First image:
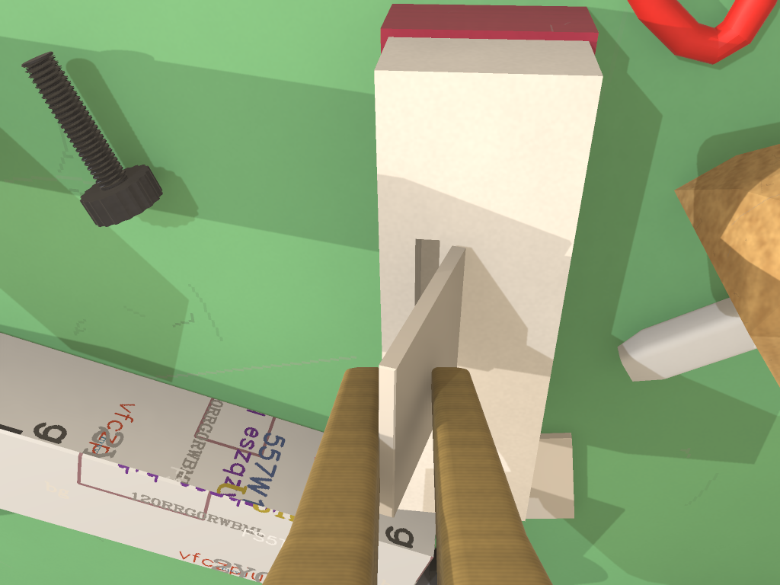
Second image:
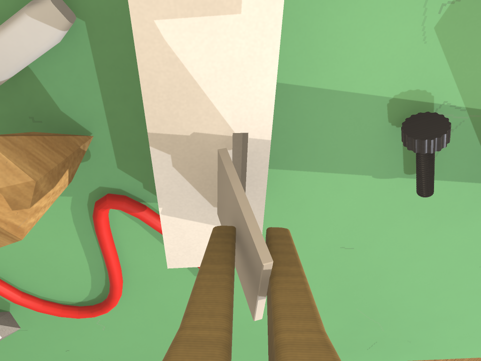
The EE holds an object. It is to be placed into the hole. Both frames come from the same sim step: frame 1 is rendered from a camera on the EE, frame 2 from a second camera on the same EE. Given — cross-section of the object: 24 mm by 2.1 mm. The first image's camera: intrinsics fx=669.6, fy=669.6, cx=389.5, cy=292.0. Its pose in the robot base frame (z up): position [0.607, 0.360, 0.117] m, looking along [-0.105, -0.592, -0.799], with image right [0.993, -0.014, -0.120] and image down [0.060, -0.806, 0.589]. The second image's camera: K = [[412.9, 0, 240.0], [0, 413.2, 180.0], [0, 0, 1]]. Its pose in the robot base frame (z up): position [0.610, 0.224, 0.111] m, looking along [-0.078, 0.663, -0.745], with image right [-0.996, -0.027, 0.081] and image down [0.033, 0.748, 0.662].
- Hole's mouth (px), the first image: (426, 306)
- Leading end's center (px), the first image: (454, 313)
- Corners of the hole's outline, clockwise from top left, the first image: (415, 238), (439, 240), (435, 365), (414, 363)
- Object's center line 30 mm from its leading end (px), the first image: (391, 437)
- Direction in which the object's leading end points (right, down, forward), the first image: [0.34, -0.48, 0.81]
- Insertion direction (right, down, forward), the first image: [0.12, -0.59, 0.80]
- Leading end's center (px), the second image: (221, 182)
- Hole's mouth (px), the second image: (239, 173)
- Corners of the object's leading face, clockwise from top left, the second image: (217, 148), (226, 147), (224, 211), (217, 213)
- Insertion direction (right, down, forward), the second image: [-0.08, -0.66, 0.74]
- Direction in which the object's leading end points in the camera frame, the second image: [-0.29, -0.71, 0.64]
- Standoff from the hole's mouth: 2 mm
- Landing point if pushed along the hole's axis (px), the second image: (220, 176)
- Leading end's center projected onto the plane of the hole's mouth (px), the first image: (455, 304)

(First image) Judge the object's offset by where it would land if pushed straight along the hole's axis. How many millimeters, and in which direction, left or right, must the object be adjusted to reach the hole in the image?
5 mm, left

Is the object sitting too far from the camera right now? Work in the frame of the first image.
No

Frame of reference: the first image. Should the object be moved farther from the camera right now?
Yes

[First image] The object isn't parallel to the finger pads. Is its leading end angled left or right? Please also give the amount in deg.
Right, 18 degrees

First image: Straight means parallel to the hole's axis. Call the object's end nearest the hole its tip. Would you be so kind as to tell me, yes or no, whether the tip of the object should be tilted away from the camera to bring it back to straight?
No

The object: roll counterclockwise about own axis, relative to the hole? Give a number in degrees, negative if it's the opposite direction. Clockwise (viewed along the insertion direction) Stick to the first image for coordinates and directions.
0
